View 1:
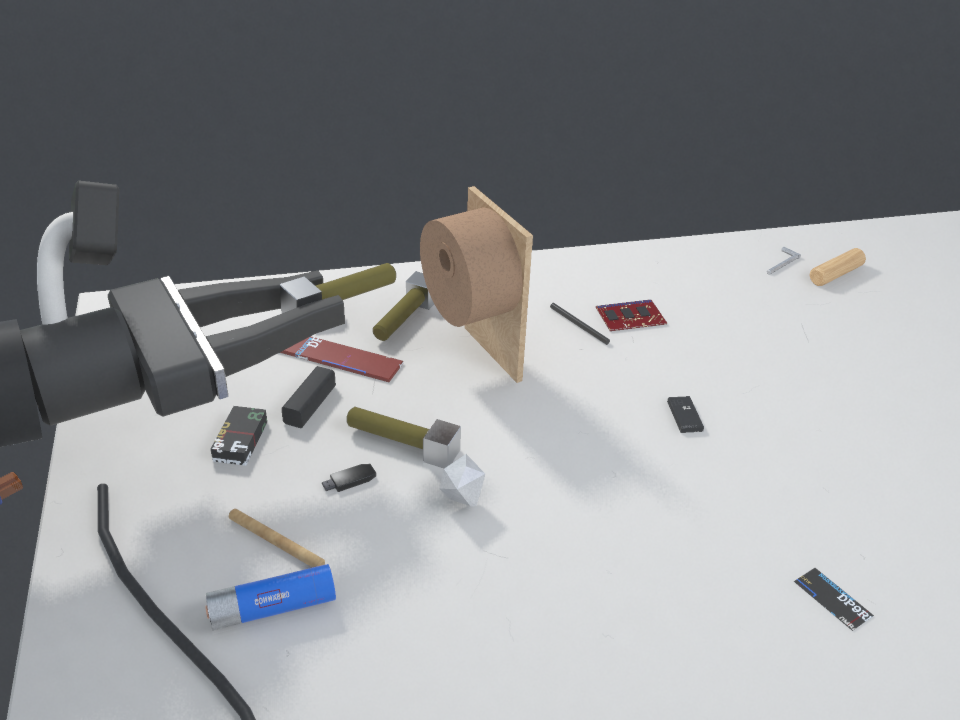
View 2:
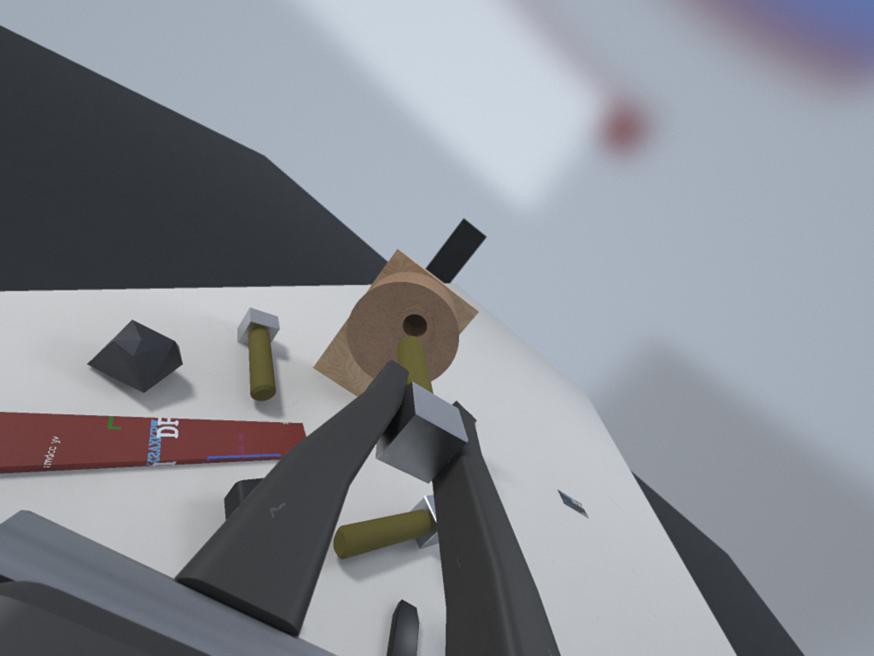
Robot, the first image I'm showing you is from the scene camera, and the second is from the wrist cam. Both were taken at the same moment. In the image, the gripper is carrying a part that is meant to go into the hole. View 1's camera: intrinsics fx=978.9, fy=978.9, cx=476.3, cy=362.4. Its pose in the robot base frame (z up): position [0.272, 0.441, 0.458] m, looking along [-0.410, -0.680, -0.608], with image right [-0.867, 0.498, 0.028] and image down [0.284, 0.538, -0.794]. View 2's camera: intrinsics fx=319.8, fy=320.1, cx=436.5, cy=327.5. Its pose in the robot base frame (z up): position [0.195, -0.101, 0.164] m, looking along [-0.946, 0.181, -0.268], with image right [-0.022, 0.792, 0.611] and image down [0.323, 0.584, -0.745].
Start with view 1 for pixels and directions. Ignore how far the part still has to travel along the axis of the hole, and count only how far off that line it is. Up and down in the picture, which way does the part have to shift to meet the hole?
Down
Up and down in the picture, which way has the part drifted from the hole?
Up
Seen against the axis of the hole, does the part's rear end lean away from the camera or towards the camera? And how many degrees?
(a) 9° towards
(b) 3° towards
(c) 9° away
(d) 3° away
a
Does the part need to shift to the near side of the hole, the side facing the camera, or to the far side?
far
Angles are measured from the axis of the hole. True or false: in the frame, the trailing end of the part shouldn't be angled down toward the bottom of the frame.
True
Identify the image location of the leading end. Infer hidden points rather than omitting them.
(392, 272)
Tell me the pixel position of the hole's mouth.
(444, 260)
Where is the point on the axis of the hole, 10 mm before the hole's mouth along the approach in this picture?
(432, 263)
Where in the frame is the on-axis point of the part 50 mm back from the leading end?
(328, 293)
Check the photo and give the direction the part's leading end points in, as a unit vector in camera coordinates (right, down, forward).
[0.78, -0.32, 0.54]
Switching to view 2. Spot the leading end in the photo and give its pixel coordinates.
(410, 346)
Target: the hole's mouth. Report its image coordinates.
(414, 325)
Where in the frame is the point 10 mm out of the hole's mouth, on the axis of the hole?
(413, 330)
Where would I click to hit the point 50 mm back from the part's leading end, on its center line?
(416, 398)
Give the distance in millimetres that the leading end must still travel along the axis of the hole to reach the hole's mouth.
40.7 mm
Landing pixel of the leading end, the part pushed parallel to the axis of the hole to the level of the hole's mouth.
(416, 323)
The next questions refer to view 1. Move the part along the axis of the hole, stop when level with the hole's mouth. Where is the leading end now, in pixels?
(444, 258)
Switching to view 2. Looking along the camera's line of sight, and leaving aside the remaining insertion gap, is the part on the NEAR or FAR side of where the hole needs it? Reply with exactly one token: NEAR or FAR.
NEAR
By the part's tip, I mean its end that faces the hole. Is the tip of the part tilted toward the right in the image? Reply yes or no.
no
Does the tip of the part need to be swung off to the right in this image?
Yes.
